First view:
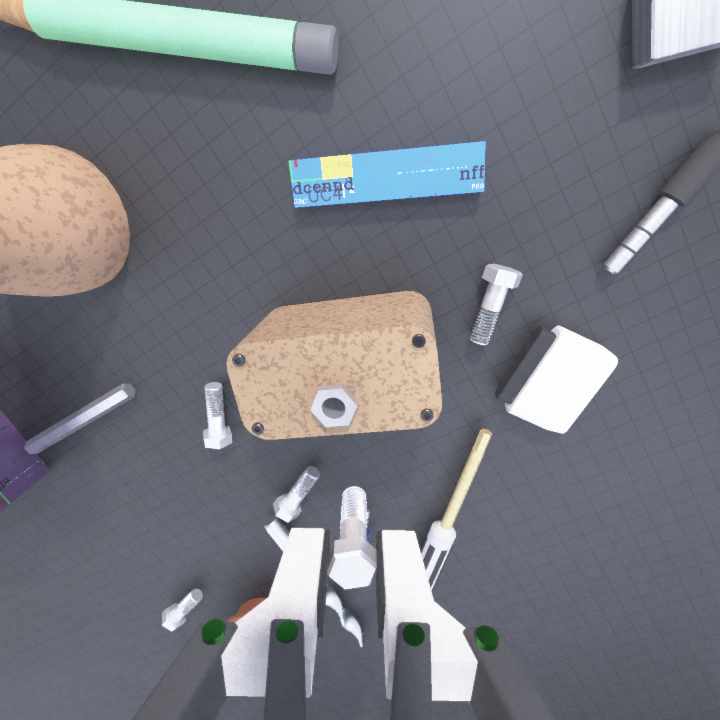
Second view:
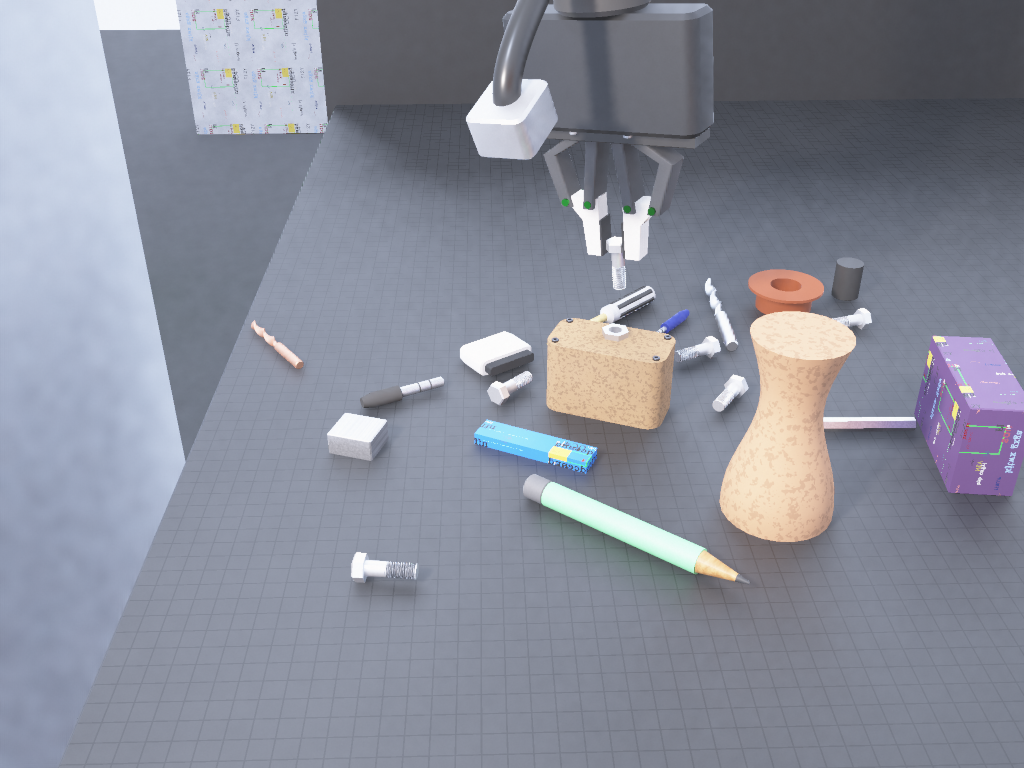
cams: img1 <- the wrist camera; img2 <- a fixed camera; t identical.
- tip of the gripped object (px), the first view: x=354, y=495
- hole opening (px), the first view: x=333, y=408
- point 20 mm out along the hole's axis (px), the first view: x=322, y=440
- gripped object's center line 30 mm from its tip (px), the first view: x=352, y=570
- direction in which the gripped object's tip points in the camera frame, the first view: [0.00, -0.37, 0.93]
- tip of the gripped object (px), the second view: x=619, y=287
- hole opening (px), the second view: x=615, y=329
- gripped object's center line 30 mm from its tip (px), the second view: x=617, y=241
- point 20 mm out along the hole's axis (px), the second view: x=617, y=299
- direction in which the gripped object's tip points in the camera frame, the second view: [0.10, 0.87, 0.48]
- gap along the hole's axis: 16.0 mm
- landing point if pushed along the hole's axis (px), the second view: x=618, y=311
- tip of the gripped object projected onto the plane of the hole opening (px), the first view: x=359, y=465
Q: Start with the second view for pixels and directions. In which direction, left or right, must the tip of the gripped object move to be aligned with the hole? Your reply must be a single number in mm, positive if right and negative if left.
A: -1.2
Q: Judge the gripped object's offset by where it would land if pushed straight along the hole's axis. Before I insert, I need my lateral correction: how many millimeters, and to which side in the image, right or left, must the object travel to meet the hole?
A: 1.2 mm, left
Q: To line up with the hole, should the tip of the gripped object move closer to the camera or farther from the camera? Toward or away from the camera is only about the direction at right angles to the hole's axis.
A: closer
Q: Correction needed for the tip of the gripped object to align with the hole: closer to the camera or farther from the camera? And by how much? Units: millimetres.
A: closer, 24.8 mm
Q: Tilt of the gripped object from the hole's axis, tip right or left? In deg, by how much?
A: right, 6°
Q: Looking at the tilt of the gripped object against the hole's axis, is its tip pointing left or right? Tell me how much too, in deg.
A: right, 6°
